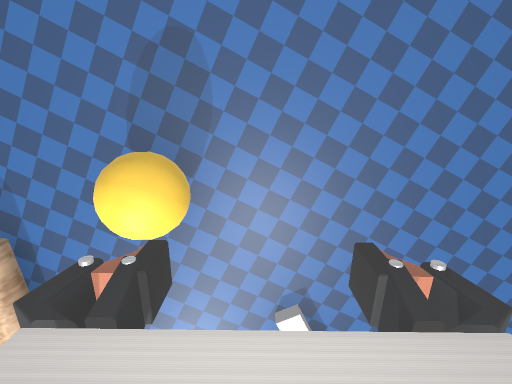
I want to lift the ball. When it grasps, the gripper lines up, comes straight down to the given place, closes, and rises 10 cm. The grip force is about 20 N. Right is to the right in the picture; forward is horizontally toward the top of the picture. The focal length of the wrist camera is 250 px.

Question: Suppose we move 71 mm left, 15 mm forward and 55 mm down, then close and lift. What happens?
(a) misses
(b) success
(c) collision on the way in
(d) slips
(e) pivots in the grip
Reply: b

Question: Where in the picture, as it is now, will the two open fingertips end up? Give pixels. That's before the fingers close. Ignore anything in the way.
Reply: (83, 192) and (208, 193)
